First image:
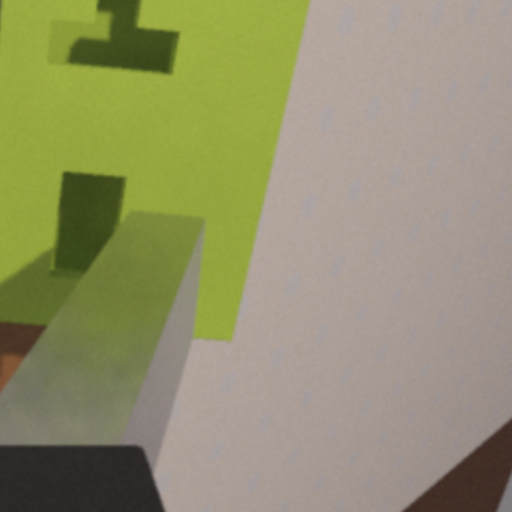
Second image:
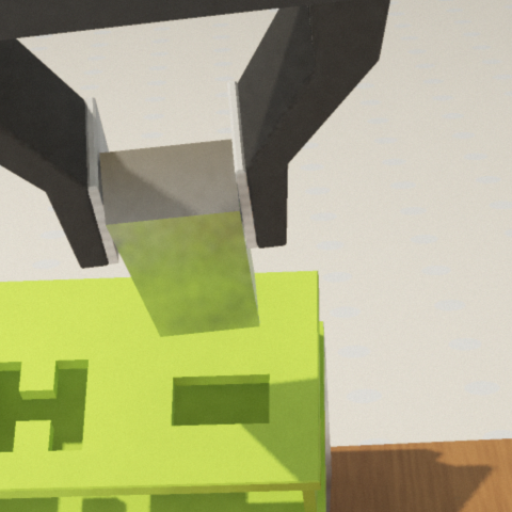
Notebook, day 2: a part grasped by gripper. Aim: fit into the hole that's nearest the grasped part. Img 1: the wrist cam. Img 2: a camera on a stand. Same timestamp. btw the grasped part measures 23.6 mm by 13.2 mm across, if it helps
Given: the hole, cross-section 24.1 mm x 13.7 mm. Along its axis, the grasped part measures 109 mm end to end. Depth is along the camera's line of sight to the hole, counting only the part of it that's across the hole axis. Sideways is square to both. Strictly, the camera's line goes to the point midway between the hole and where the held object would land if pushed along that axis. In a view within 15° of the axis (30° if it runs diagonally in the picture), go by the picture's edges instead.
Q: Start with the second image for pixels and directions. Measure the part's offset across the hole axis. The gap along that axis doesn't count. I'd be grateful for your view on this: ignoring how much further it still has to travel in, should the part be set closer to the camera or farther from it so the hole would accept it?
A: closer
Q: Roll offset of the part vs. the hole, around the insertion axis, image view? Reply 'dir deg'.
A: ccw 5
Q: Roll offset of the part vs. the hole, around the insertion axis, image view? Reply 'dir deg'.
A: ccw 5
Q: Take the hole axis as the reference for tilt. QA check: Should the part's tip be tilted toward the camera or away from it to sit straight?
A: The tip should be tilted 20° toward the camera.
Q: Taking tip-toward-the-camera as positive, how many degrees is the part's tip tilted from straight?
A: -20 degrees
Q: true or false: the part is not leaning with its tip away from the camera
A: false
